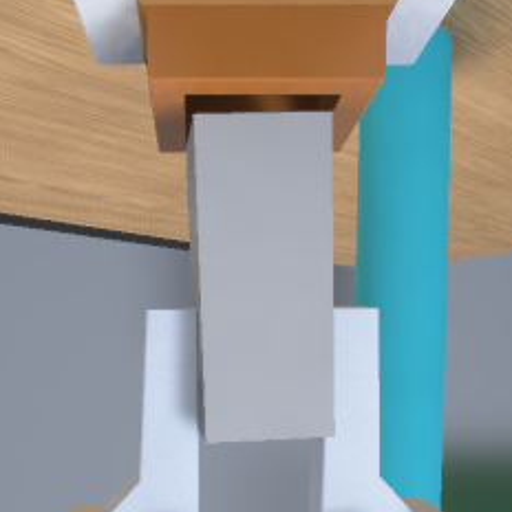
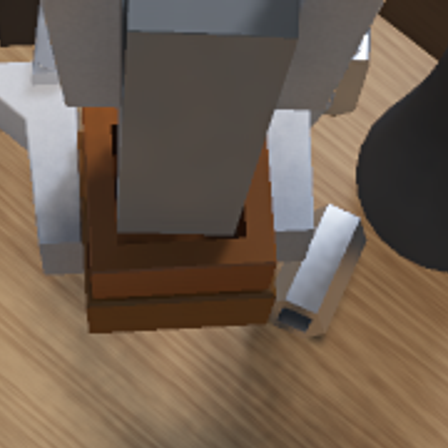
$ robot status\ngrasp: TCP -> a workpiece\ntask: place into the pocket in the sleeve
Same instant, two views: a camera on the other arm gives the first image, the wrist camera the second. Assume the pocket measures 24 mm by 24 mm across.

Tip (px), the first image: [253, 131]
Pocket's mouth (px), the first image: [256, 121]
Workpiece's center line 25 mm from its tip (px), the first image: [257, 283]
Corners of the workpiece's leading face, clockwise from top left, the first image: [193, 113], [331, 110], [303, 147], [185, 150]
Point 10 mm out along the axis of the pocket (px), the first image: [256, 183]
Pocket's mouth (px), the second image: [178, 180]
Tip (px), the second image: [175, 177]
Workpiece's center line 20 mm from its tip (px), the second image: [187, 109]
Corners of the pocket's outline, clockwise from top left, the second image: [110, 124], [237, 117], [246, 237], [117, 244]
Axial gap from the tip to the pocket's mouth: 1.5 mm
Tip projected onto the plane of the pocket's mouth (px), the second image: [175, 182]
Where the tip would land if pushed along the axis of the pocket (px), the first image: [253, 122]
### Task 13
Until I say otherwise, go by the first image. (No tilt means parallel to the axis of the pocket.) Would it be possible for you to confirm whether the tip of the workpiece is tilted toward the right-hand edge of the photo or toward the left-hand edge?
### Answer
It is tilted toward the left-hand edge.
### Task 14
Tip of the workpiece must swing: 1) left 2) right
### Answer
2
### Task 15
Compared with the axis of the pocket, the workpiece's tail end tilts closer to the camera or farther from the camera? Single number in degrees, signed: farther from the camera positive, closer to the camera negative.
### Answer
+3
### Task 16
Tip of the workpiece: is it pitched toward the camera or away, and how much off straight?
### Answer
Toward, 3°
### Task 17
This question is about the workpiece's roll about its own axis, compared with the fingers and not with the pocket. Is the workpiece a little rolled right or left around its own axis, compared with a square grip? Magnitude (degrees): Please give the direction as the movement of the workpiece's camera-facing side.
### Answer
0 degrees
